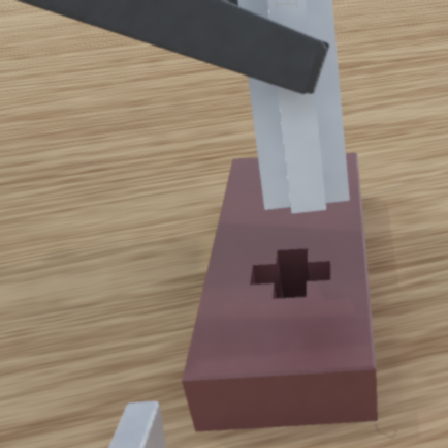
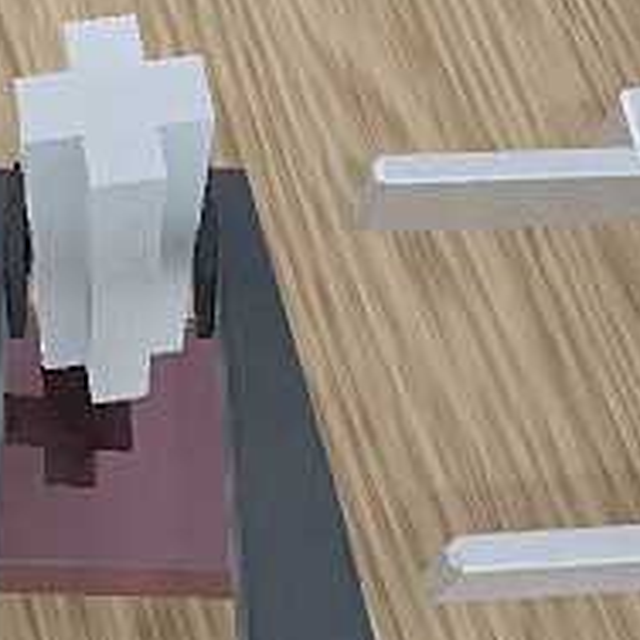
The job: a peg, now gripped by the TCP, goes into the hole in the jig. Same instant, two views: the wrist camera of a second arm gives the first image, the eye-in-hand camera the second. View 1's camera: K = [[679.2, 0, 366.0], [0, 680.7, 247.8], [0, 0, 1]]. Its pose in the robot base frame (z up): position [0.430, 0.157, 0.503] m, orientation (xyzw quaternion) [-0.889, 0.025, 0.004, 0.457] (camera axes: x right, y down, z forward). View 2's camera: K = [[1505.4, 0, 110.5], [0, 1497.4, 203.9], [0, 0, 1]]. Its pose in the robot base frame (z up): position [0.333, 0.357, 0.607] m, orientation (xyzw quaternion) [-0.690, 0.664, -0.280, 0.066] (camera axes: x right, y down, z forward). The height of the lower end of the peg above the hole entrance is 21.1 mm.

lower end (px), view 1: [306, 200]
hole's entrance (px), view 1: [291, 272]
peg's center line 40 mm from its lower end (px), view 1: [287, 23]
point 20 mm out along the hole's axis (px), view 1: [283, 205]
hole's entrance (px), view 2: [69, 422]
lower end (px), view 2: [108, 335]
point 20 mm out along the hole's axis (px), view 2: [107, 374]
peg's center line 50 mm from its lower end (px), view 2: [112, 174]
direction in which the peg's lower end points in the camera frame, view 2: [-0.01, 0.44, 0.90]
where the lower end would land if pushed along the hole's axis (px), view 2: [68, 388]
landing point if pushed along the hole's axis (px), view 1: [313, 271]

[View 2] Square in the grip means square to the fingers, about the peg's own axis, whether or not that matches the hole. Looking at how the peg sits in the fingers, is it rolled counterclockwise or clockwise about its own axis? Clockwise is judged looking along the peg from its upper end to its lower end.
counterclockwise

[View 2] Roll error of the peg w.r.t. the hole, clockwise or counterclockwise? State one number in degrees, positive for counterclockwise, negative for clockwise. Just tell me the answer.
+6

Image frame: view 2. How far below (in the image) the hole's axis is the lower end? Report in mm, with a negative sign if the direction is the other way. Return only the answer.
-5.7

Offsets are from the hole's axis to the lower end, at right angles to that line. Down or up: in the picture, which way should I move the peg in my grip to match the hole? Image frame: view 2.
down

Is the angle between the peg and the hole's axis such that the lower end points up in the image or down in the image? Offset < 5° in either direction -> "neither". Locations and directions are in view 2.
neither

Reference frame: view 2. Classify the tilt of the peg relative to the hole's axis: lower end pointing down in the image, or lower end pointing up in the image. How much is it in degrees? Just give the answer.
up, 3°

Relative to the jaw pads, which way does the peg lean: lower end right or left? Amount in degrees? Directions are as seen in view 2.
0°

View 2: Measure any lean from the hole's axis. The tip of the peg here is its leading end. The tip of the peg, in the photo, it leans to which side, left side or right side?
right

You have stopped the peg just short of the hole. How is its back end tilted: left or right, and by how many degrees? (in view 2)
Left, 17°
